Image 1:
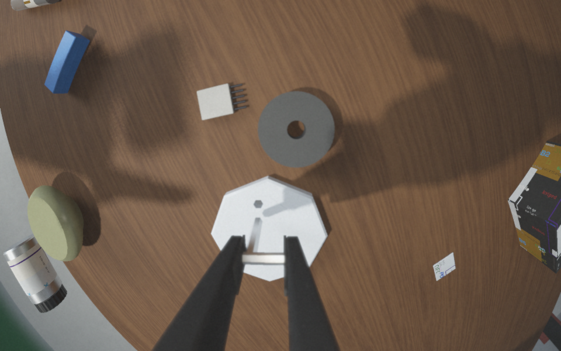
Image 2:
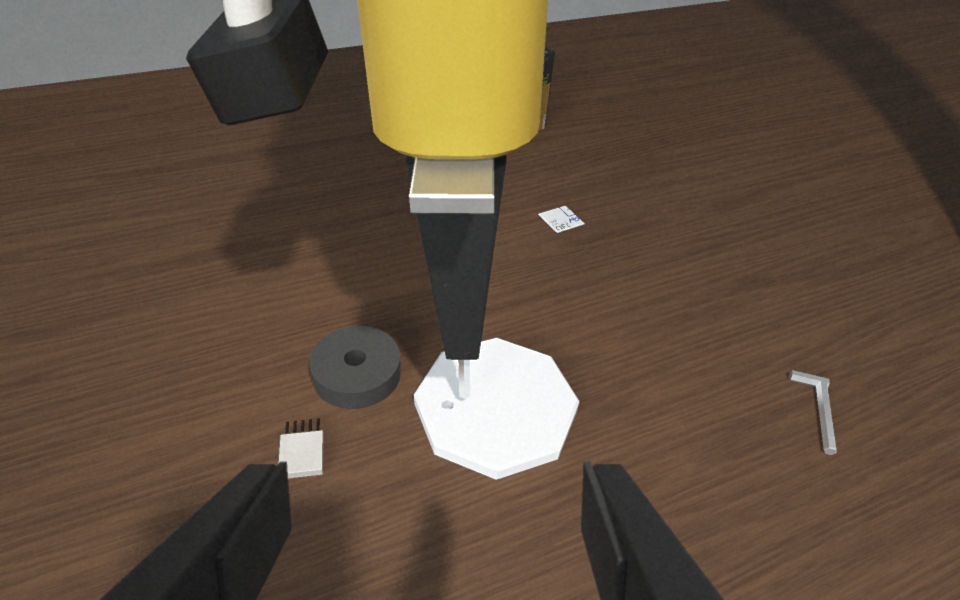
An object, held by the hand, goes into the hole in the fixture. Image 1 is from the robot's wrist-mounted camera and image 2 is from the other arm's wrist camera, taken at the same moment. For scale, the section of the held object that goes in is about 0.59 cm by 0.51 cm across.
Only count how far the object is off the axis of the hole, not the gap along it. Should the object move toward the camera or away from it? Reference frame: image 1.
toward

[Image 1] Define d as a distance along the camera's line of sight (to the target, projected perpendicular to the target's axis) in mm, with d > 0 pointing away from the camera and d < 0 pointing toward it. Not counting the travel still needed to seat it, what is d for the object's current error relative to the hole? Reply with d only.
7.6

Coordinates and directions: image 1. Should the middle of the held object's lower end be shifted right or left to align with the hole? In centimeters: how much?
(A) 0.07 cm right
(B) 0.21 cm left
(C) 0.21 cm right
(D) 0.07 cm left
B

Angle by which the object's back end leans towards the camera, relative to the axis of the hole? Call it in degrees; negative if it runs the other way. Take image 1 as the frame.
2.9

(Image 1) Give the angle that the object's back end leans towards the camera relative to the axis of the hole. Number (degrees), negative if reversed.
2.9
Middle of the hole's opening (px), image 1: x=258, y=204
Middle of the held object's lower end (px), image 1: x=257, y=221
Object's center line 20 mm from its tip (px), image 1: x=254, y=235
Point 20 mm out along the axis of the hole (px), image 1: x=254, y=217
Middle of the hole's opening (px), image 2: x=447, y=404
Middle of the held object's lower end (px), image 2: x=465, y=394
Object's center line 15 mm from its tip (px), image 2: x=464, y=372
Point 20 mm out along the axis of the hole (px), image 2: x=448, y=377
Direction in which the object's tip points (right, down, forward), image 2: [0.00, 0.74, 0.68]
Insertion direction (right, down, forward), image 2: [-0.05, 0.72, 0.69]
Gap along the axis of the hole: 0.78 cm
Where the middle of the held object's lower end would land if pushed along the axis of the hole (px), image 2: x=464, y=404
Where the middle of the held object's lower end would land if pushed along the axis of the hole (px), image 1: x=259, y=215

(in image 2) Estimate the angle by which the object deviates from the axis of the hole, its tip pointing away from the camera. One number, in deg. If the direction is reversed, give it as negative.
-0.9
